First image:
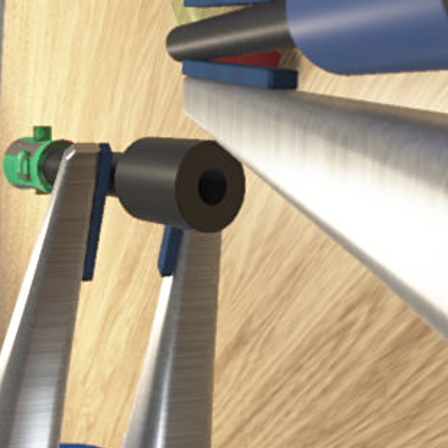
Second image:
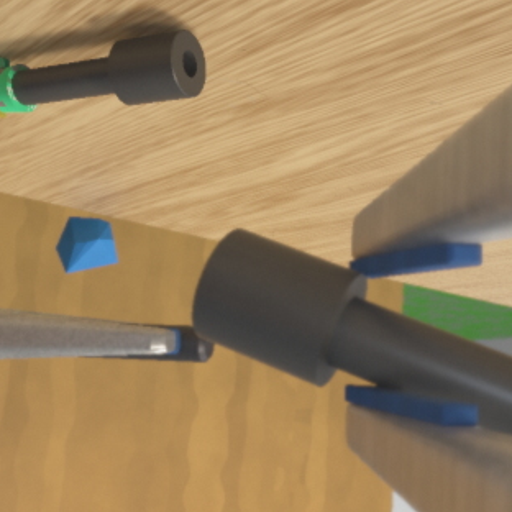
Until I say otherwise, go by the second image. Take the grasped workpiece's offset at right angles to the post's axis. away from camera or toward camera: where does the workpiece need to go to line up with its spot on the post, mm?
away from camera, 24 mm
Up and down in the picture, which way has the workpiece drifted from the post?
Up
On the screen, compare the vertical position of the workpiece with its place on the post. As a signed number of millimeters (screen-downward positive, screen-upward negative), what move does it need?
+9 mm
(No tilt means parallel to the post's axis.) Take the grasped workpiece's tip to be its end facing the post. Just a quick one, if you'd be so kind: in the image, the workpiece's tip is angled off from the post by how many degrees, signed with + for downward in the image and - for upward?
-19°
